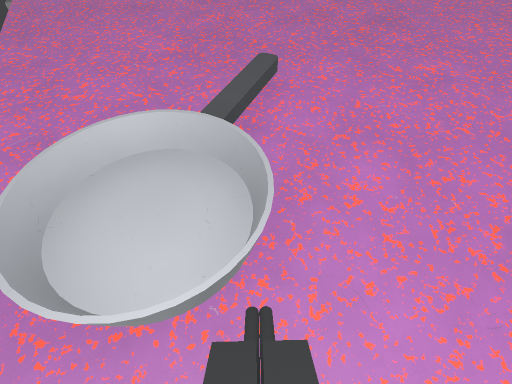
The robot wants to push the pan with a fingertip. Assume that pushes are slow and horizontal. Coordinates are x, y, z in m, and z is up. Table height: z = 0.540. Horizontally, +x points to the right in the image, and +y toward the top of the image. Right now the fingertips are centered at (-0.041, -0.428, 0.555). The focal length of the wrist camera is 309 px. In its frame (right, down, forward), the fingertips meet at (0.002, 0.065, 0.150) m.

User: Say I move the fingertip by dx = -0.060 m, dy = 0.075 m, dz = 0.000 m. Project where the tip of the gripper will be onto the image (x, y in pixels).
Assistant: (166, 207)

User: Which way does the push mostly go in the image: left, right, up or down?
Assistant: up

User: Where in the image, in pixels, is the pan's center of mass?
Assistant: (158, 199)

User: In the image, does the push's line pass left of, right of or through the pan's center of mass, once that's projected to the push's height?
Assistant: Through it

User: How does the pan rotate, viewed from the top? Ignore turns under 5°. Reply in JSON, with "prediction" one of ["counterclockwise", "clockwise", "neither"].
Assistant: {"prediction": "neither"}

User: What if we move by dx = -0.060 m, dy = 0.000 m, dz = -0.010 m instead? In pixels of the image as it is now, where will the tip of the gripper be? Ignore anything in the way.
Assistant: (142, 333)
